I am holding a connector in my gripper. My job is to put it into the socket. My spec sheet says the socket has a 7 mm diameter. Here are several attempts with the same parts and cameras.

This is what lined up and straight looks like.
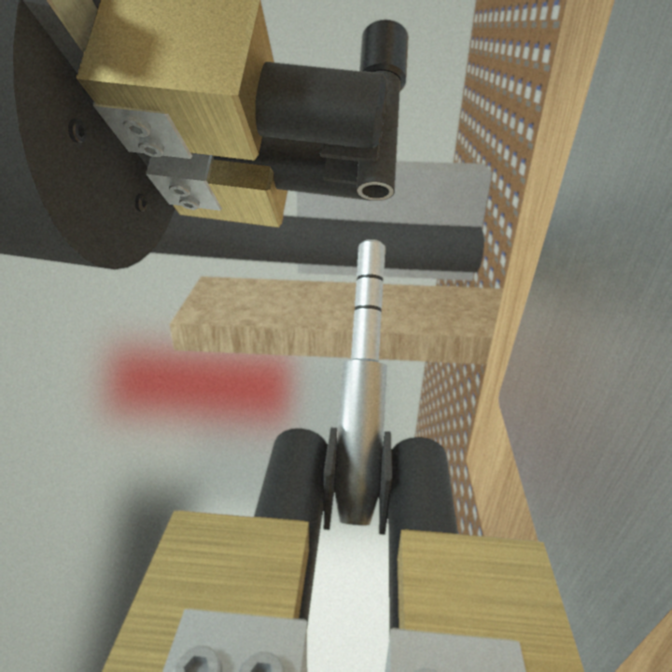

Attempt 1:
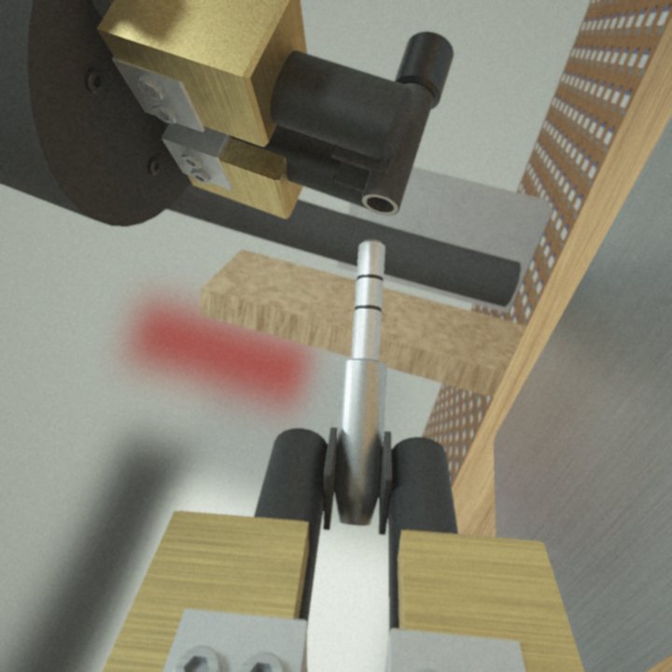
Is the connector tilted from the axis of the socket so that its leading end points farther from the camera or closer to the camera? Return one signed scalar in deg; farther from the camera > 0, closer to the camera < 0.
1
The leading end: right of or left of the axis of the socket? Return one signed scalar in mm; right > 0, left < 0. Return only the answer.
1.1
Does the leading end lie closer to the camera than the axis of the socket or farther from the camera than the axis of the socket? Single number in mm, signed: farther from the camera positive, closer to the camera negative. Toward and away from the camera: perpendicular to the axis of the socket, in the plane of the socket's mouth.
3.3
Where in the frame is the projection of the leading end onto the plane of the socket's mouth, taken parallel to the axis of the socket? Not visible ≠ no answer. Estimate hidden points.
(382, 212)

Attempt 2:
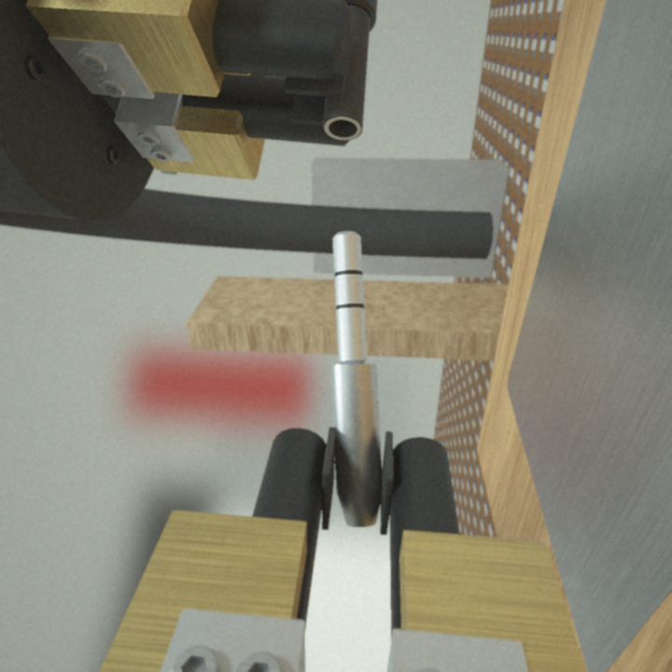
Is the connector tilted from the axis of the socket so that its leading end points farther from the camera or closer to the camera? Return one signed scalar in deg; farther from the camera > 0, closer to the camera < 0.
-8
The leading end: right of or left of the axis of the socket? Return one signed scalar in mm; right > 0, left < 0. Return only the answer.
2.8
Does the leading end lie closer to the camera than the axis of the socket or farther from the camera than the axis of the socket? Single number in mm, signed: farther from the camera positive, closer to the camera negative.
-0.2
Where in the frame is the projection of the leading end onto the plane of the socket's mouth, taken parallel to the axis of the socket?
(354, 129)

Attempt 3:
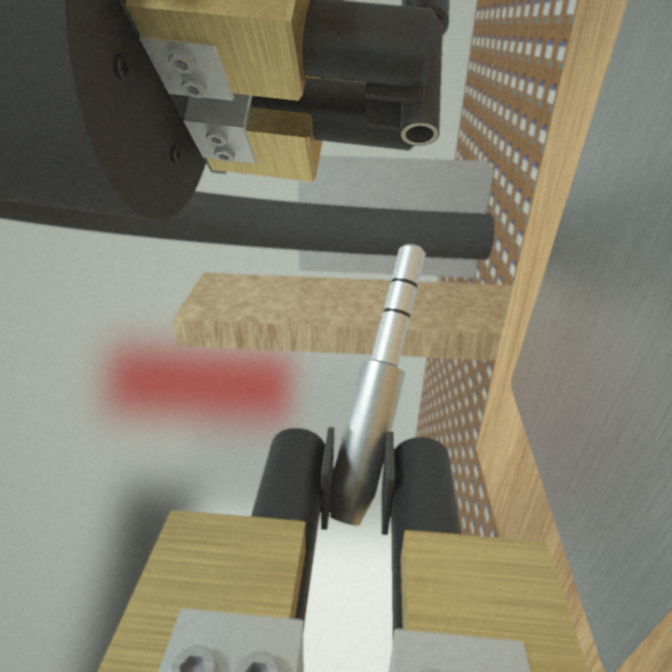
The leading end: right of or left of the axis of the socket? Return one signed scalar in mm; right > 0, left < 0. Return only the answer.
-0.4
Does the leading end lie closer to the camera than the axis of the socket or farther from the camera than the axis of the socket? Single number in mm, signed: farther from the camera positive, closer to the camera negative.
3.9
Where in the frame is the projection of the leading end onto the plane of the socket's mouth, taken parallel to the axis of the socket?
(417, 143)
